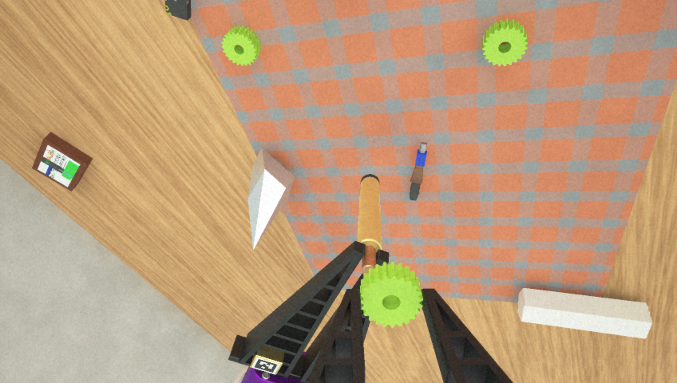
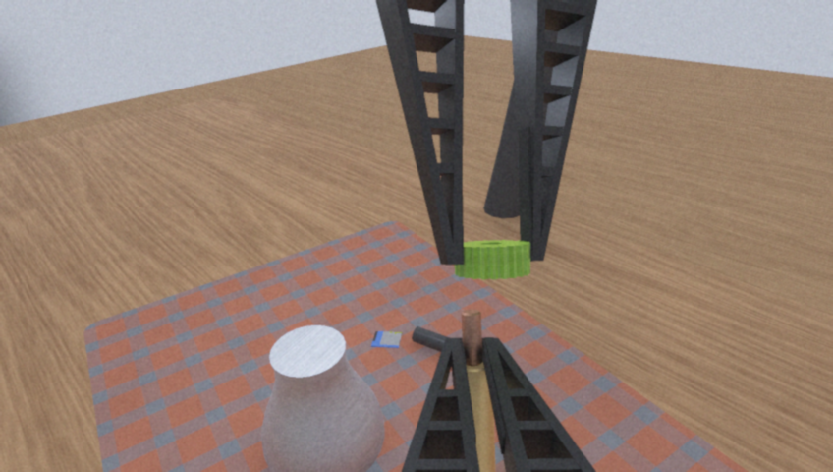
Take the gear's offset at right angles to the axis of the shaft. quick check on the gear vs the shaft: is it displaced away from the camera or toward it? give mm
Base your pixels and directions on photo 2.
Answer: away from the camera, 5 mm

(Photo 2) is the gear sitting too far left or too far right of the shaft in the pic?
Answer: too far right

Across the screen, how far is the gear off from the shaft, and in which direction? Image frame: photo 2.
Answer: 7 mm to the right

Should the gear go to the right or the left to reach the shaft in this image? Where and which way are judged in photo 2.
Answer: The left
